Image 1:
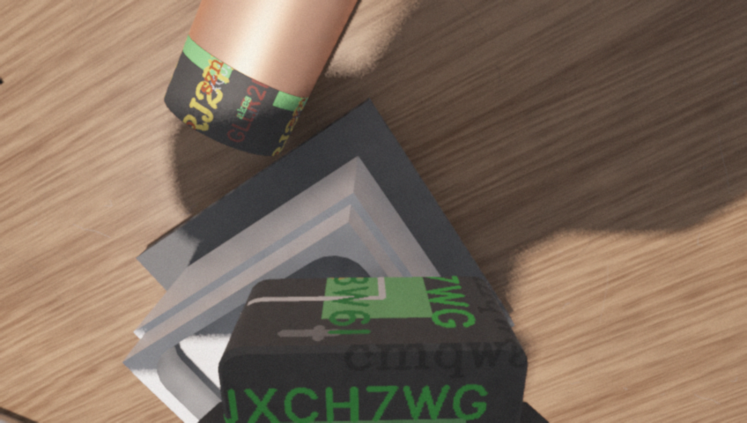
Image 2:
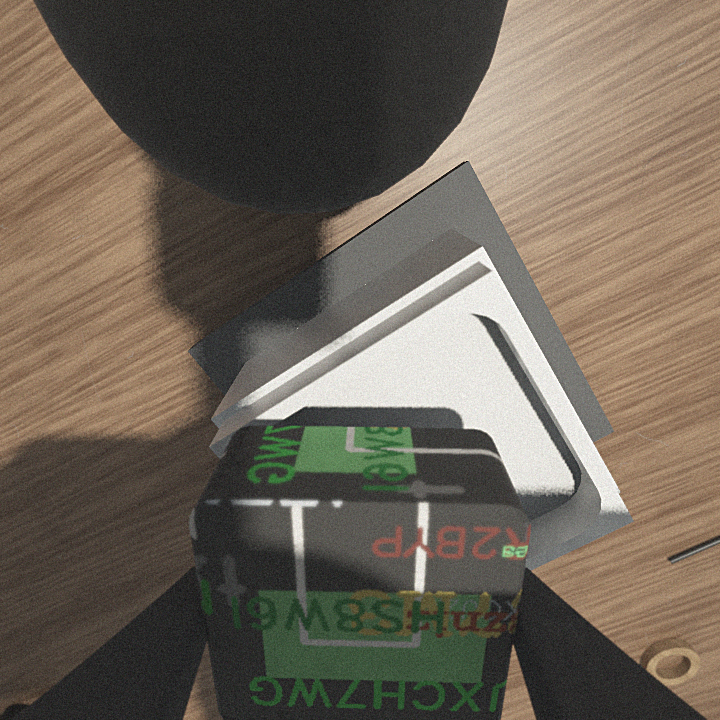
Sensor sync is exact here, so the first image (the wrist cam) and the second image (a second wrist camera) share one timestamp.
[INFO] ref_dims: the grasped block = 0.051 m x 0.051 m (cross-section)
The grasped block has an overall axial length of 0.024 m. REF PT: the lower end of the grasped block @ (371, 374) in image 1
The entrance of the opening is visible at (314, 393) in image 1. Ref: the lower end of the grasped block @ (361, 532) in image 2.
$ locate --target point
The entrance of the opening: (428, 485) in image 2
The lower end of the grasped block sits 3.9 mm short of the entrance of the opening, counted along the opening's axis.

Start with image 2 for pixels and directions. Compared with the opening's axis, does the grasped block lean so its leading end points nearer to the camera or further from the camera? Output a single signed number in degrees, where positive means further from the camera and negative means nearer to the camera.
0
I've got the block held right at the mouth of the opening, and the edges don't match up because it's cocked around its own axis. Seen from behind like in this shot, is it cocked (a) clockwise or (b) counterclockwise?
a
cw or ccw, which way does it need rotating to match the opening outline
ccw
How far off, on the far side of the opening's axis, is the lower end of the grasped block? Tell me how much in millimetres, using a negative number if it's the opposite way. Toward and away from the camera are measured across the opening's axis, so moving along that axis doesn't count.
+7.3
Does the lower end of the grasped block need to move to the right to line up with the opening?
Yes
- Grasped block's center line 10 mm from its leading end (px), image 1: (372, 407)
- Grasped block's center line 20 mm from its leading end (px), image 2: (359, 613)
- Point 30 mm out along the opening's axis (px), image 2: (454, 602)
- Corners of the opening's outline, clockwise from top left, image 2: (231, 450), (485, 295), (614, 517), (385, 628)
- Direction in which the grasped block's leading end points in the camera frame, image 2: [0.03, -0.36, 0.93]
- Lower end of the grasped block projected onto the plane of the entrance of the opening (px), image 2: (361, 520)
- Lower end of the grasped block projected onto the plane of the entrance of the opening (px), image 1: (371, 363)
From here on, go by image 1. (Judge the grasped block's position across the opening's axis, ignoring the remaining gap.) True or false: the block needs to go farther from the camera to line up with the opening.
True
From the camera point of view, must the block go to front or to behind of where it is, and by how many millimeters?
To behind, 10.3 mm
